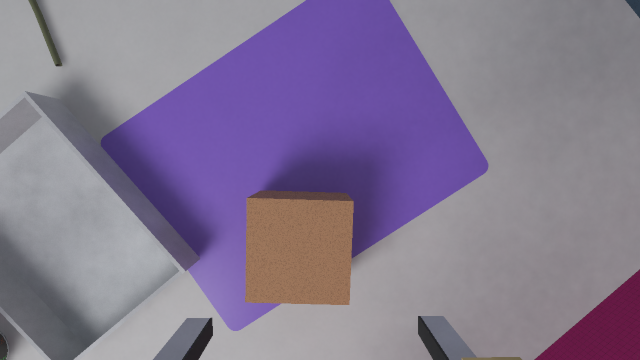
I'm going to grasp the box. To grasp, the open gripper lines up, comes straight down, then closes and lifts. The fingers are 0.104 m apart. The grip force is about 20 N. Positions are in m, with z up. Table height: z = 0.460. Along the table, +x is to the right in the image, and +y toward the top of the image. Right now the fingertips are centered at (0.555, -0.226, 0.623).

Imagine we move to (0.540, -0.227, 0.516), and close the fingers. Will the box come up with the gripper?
Yes.

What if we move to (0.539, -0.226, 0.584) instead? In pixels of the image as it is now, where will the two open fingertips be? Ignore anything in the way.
(208, 292) and (370, 290)

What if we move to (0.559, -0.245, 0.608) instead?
(229, 342) and (413, 341)

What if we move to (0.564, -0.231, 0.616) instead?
(234, 327) and (428, 325)

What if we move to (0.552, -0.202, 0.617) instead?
(209, 274) and (408, 273)

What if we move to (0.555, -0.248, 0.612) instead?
(221, 352) and (409, 350)

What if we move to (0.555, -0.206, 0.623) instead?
(211, 287) and (418, 285)
